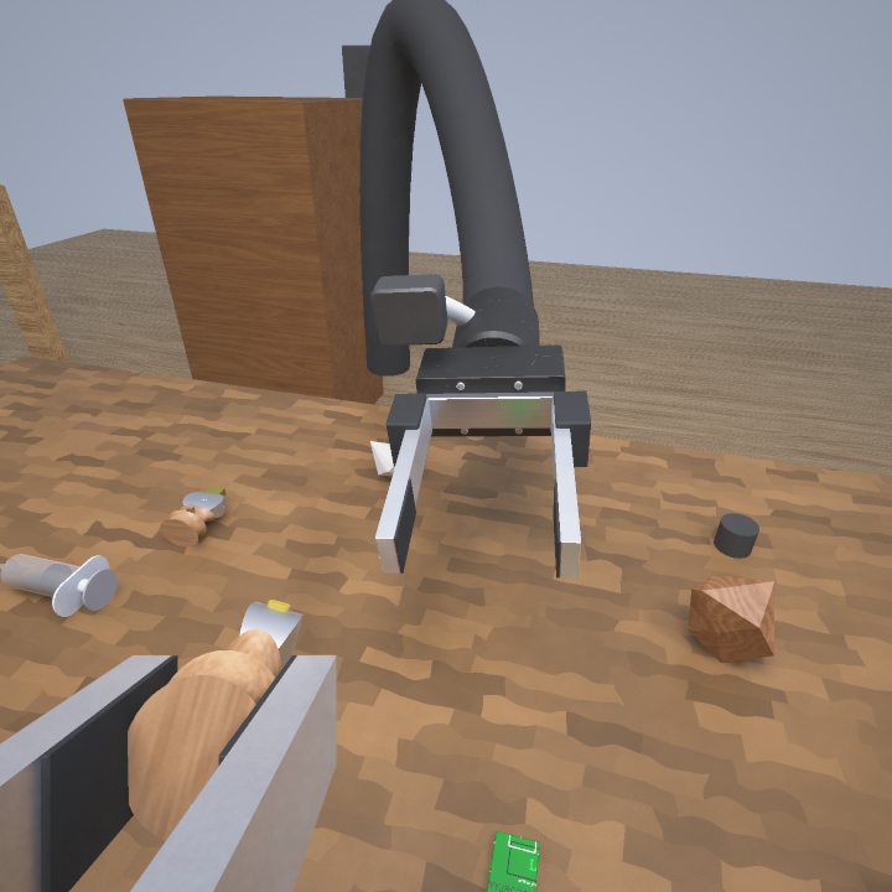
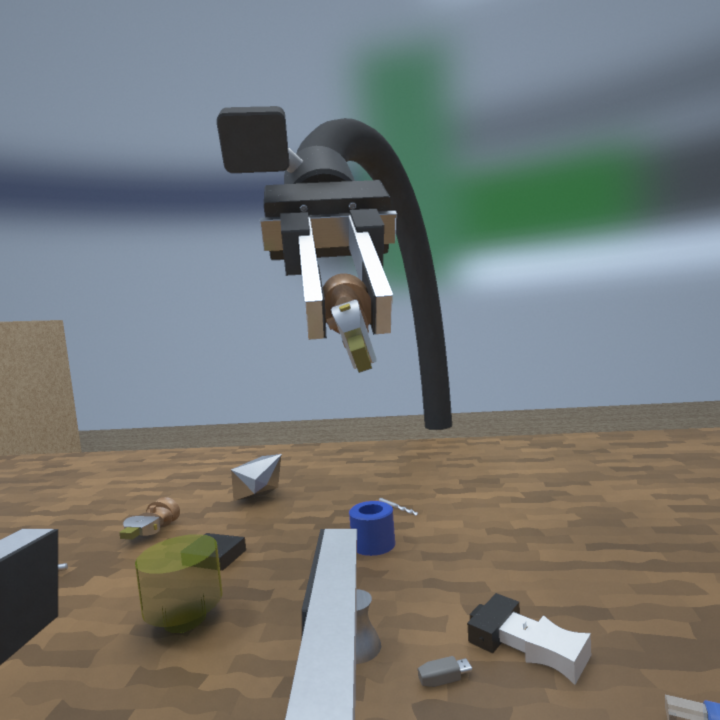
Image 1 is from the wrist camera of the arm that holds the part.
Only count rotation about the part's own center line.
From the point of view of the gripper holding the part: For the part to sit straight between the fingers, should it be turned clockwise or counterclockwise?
Counterclockwise
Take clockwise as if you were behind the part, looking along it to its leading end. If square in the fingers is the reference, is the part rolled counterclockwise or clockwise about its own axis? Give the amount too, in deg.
Clockwise, 16°
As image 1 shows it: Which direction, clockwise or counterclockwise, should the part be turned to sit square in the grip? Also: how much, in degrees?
Counterclockwise, 16°
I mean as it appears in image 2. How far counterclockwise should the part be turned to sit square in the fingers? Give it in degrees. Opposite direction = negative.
-16
